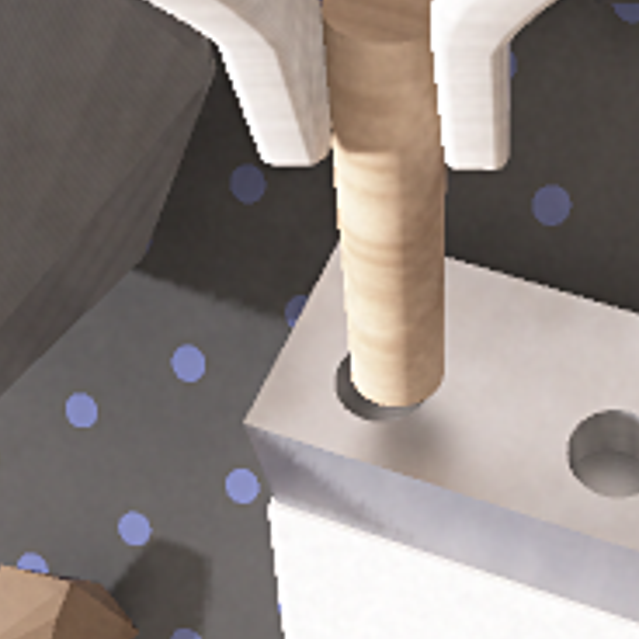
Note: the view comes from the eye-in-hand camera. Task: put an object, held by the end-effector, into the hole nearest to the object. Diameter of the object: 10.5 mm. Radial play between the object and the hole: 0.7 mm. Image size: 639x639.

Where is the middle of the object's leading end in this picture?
(398, 371)
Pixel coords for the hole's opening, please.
(383, 379)
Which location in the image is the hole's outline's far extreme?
(376, 339)
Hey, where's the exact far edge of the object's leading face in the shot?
(391, 338)
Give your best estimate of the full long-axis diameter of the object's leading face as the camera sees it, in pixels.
92 px
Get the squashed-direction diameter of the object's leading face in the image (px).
68 px
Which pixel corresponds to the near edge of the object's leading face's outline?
(405, 406)
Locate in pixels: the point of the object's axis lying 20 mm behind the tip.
(392, 237)
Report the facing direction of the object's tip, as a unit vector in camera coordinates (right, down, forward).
[-0.07, 0.59, 0.80]
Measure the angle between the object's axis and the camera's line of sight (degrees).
42 deg
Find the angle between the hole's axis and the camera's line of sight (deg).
32 deg
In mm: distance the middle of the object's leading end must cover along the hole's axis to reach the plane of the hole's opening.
8 mm
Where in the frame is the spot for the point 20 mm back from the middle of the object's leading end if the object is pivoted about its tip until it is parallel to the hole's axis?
(380, 264)
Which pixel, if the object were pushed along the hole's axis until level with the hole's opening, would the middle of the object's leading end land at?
(404, 408)
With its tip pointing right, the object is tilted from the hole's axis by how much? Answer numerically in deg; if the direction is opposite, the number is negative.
-5
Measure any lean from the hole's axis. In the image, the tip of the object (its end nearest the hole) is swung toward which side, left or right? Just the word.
left
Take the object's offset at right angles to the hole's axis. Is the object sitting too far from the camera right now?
No
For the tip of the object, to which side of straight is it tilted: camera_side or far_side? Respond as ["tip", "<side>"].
["tip", "camera_side"]
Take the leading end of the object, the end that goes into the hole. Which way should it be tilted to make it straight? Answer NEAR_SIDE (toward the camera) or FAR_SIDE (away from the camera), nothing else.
FAR_SIDE
